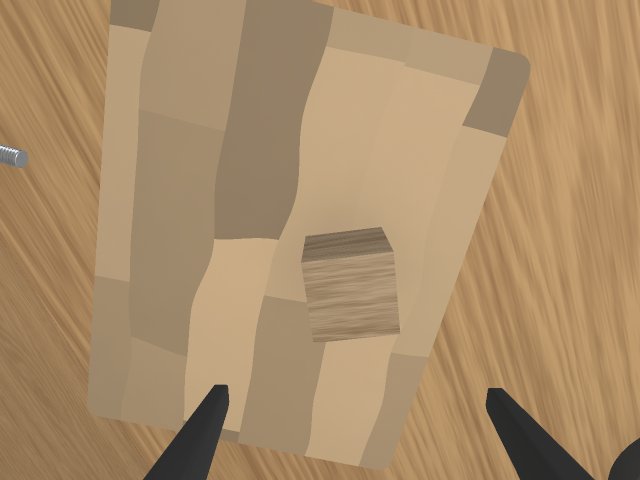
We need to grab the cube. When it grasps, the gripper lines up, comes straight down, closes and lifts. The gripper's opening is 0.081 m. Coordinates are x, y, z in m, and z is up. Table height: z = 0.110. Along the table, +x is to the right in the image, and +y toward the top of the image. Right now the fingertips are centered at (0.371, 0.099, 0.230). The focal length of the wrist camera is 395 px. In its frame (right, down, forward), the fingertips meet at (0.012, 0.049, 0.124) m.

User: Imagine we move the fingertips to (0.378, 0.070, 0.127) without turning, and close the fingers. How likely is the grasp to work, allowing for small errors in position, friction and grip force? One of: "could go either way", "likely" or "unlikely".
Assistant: could go either way

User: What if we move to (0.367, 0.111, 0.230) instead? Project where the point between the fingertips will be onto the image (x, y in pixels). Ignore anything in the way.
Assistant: (347, 364)

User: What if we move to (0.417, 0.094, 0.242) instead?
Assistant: (521, 442)

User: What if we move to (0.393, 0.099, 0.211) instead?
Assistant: (415, 360)

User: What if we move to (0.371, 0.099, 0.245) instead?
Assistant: (360, 431)
